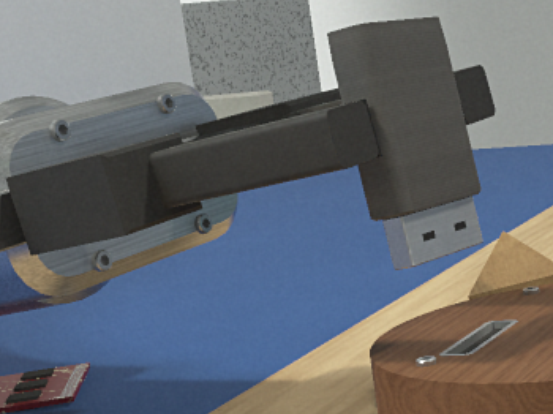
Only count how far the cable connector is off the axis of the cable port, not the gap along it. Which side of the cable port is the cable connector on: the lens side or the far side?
the lens side

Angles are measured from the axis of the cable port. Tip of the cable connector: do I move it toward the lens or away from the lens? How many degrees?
Away from the lens, 5.7°

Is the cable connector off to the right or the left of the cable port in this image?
The left

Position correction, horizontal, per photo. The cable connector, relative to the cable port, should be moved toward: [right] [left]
Right

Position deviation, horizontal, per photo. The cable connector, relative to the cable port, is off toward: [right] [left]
Left

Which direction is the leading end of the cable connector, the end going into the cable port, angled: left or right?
right
